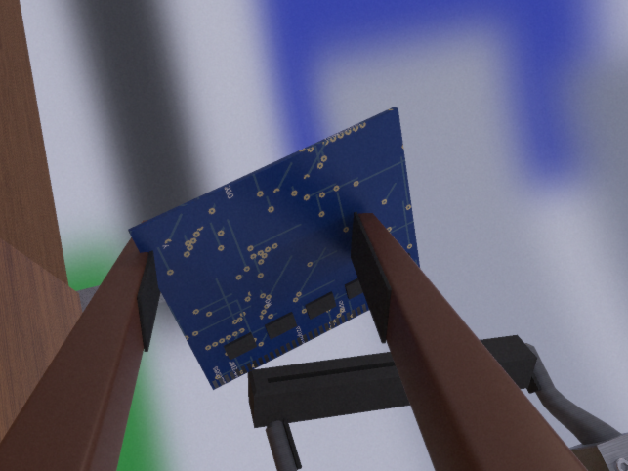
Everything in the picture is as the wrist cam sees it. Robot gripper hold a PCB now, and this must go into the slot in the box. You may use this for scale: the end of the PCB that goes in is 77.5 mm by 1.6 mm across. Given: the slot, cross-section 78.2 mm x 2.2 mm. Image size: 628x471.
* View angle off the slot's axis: 47.8°
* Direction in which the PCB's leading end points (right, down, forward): [0.27, 0.76, 0.59]
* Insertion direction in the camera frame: [0.01, 0.87, 0.49]
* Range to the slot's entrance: 20.6 cm
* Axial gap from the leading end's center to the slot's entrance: 17.6 mm
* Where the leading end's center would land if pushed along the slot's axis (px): [317, 373]
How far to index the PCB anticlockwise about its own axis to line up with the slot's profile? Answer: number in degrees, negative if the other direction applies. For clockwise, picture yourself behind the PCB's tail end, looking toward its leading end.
-10.6
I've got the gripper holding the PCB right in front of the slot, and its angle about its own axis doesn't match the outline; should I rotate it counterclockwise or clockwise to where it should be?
Rotate it 10.6° clockwise.
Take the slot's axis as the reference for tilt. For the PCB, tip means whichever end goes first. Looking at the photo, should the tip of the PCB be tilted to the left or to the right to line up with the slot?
To the left.
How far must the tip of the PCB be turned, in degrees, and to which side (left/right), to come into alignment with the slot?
13.1 degrees, left
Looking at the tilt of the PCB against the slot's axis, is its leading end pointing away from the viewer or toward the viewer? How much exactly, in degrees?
Away, 11.1°
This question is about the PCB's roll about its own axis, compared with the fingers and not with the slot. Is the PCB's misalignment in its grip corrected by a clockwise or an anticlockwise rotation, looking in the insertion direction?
Clockwise
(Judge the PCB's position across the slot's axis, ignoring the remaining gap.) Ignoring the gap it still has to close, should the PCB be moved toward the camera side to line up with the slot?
No
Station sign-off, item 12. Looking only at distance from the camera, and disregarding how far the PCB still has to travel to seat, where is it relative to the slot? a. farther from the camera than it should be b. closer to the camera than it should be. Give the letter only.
b
